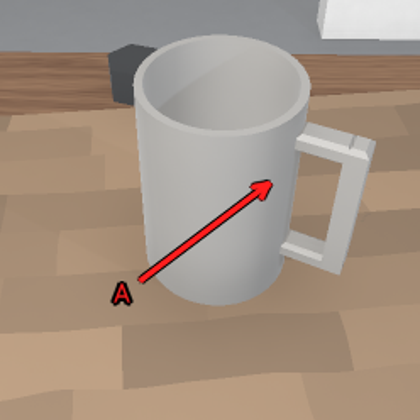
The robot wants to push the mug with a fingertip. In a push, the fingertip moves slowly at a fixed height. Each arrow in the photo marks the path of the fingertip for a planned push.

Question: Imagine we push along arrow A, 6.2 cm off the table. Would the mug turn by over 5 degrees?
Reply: Yes
